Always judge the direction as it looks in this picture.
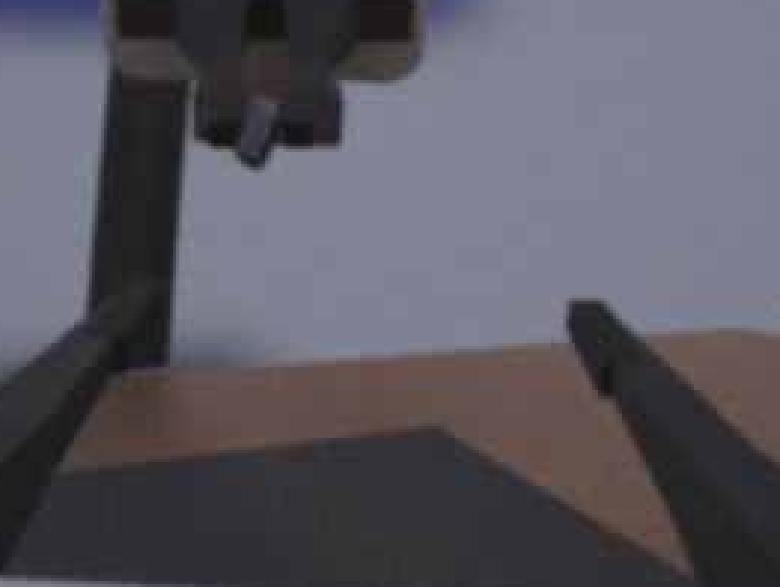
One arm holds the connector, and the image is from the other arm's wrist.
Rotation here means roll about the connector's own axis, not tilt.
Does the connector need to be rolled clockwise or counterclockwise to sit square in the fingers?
Counterclockwise
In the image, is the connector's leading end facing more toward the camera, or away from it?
Toward
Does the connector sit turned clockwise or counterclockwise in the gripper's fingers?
Clockwise
